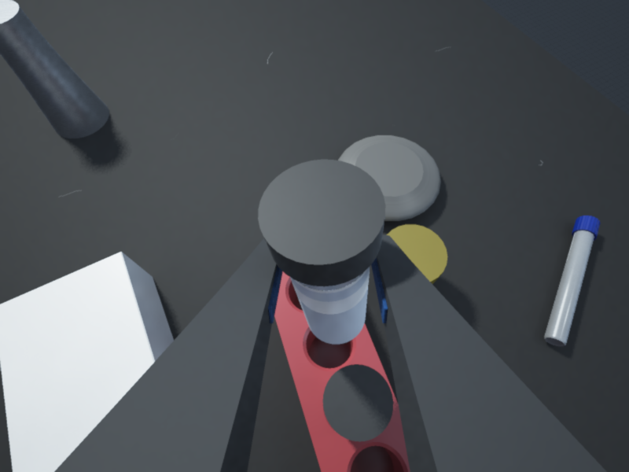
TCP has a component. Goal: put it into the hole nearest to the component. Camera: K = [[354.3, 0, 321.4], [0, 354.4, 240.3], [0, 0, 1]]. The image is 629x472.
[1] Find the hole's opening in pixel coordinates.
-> [329, 343]
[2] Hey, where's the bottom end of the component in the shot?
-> [336, 315]
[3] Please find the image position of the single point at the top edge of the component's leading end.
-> [335, 291]
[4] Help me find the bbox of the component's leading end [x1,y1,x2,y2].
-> [310, 291, 362, 341]
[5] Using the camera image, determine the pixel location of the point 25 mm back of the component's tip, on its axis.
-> [333, 293]
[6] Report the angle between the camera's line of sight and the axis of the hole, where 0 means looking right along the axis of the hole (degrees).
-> 11
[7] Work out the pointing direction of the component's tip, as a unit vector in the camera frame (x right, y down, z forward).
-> [0.08, 0.50, 0.86]
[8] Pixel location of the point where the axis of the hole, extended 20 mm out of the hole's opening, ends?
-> [329, 335]
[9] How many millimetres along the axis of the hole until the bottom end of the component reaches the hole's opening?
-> Hard to tell from nearly end-on: about 44 to 66 mm. A side view would settle it.
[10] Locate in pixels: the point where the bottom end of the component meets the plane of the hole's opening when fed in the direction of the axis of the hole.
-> [334, 342]
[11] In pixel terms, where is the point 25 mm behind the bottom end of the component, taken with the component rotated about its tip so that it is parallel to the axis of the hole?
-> [337, 297]
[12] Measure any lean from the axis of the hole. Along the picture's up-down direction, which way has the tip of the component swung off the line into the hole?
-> Downward
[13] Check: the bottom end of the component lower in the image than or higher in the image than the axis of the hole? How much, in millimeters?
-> 0.2 mm higher
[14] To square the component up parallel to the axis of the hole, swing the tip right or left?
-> left
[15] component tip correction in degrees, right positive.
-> -4
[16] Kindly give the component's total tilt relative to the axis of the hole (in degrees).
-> 5
